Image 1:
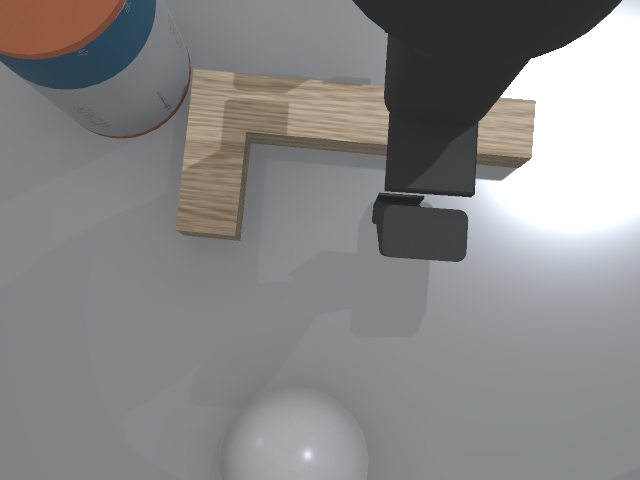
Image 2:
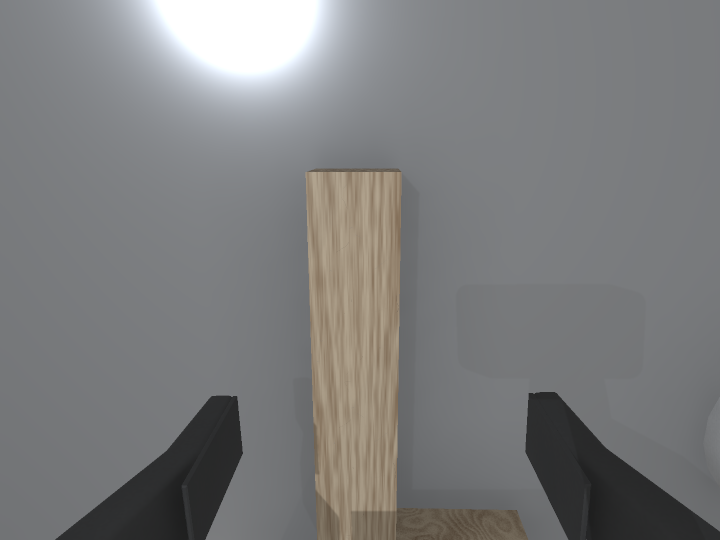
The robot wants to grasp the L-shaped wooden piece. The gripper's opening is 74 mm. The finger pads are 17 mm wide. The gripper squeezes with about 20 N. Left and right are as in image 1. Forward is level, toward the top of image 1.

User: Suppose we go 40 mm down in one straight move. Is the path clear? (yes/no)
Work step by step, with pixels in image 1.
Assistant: Path of the gripper's tip: (398, 119) to (390, 141)
Height above the table: 49 mm to 9 mm
Nothing is in the way.
Answer: yes
